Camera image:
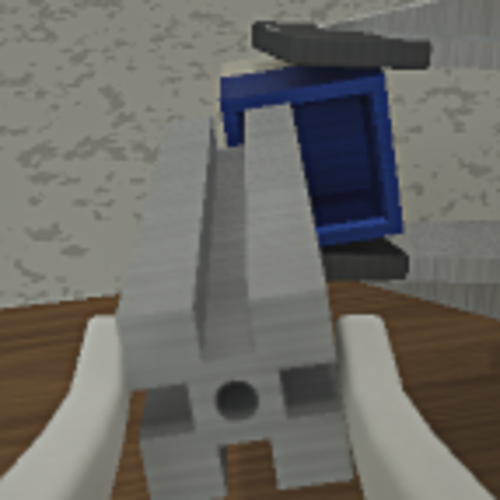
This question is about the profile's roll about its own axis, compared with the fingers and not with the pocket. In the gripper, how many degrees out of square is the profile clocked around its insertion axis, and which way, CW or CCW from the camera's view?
9° CCW
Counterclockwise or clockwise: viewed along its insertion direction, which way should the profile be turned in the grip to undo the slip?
It should be turned clockwise in the grip.
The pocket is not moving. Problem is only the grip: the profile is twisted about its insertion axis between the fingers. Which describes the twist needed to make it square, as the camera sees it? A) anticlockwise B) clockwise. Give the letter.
B
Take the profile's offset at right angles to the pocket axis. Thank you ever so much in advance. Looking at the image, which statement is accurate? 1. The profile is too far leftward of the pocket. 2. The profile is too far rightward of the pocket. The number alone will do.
1
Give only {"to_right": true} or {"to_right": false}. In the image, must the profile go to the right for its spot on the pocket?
{"to_right": true}
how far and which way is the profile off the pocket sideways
12 mm left
